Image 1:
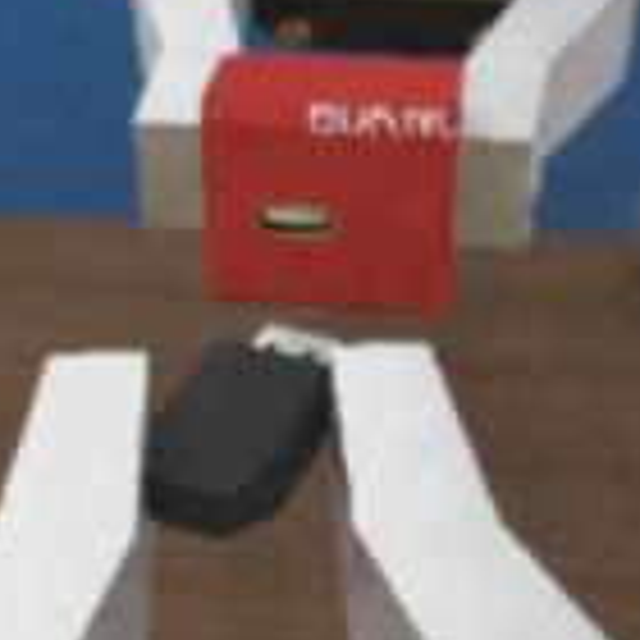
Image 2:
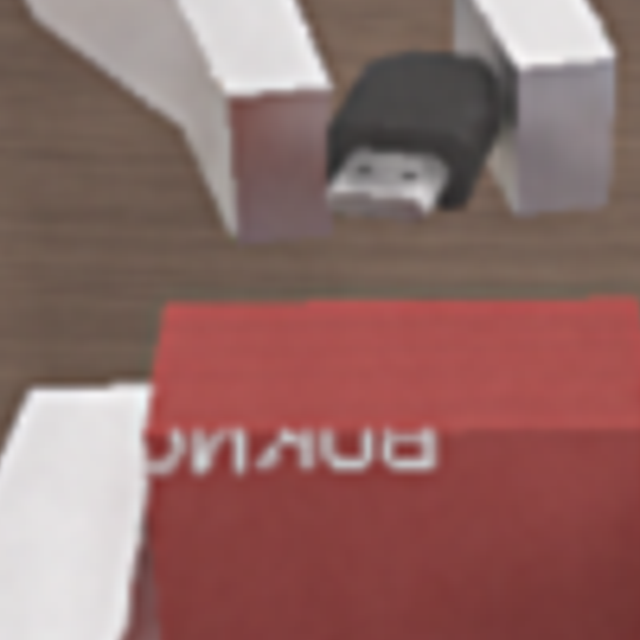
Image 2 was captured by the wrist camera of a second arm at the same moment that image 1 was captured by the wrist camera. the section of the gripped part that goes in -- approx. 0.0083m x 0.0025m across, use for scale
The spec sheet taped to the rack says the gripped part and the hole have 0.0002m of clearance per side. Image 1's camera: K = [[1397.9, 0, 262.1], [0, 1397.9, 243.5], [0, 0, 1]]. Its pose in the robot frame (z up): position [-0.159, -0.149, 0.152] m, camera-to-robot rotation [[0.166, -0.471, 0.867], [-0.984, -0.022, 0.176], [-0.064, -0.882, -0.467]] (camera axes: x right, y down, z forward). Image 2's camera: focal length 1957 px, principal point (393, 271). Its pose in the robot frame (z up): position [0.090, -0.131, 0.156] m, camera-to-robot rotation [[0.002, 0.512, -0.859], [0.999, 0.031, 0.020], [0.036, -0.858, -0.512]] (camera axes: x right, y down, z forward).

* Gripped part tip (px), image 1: (303, 343)
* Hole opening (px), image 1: (294, 221)
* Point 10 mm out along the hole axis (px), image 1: (281, 264)
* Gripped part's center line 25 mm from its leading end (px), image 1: (190, 502)
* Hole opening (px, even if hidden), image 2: (455, 469)
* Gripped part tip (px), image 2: (376, 205)
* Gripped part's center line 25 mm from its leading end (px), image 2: (443, 79)
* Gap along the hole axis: 30.8 mm
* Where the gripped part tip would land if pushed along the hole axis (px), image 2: (374, 425)
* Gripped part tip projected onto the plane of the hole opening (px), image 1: (340, 196)

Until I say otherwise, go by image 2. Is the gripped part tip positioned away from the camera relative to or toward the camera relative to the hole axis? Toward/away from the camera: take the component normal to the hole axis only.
Toward

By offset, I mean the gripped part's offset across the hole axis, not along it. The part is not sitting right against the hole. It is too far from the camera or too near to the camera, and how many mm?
Too near to the camera, by 3.7 mm.

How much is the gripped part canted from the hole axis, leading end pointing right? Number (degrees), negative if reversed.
-14

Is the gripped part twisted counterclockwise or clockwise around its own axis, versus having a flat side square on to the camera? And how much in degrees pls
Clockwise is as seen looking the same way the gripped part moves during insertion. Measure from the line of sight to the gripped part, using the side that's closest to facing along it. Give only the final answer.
Clockwise, 25 degrees

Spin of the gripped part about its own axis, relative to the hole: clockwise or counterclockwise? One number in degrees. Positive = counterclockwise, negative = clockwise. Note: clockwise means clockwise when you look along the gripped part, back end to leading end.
0

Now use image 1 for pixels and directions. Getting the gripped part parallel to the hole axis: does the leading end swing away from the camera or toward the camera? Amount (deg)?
Away, 4 degrees

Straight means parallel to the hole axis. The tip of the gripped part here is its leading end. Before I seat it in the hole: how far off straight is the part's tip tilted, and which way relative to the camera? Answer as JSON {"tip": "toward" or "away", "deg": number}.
{"tip": "toward", "deg": 4}
